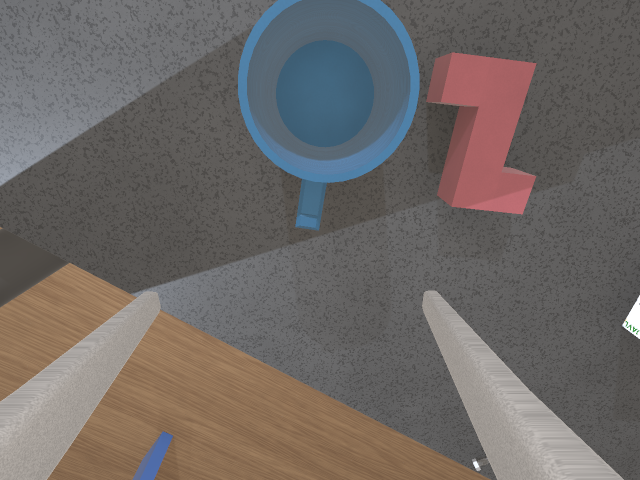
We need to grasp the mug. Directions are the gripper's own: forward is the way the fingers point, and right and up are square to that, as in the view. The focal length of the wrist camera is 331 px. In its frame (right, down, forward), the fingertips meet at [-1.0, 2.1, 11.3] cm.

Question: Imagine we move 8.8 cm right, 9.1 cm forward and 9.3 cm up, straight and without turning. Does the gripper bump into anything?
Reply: Yes.

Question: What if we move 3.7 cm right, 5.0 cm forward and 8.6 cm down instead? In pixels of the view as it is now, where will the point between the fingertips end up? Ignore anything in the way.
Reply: [366, 378]

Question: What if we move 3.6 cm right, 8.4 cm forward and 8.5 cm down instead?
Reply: [359, 339]
